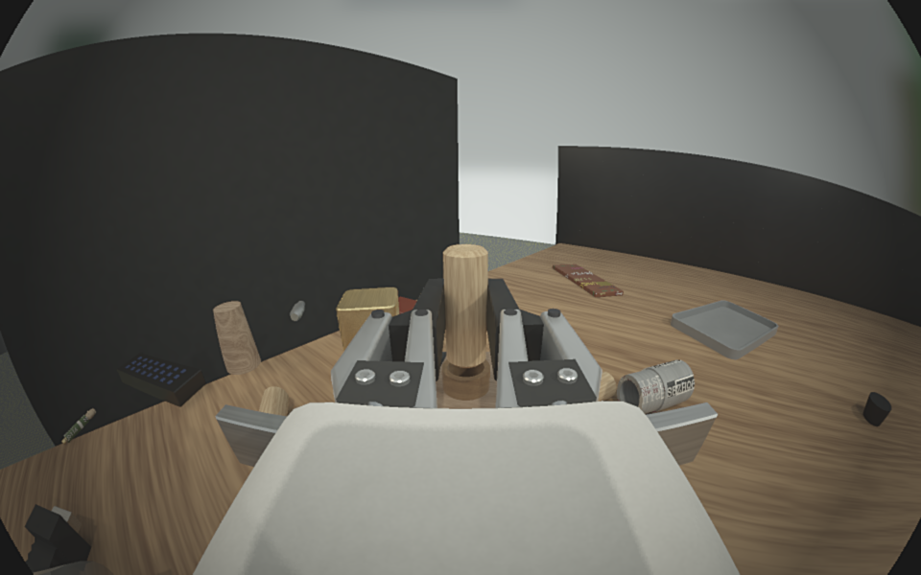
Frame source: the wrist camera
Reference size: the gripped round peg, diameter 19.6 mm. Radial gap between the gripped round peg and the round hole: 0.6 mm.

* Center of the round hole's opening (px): (466, 366)
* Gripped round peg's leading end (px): (466, 359)
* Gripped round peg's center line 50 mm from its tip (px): (465, 261)
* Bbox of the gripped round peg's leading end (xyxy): [450, 351, 481, 368]
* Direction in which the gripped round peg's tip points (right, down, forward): [0.01, 0.95, 0.32]
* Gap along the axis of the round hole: 14.9 mm
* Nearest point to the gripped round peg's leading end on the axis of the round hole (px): (465, 343)
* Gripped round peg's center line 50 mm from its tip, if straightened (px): (465, 261)
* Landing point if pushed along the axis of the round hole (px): (466, 383)

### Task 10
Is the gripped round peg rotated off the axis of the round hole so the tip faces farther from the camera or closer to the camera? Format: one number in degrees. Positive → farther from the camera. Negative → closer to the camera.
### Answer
0

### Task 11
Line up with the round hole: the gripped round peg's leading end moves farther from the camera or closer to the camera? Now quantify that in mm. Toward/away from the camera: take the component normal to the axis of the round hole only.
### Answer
Farther, 16.2 mm

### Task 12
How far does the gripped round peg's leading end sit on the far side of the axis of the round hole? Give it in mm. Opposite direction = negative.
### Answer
-16.2
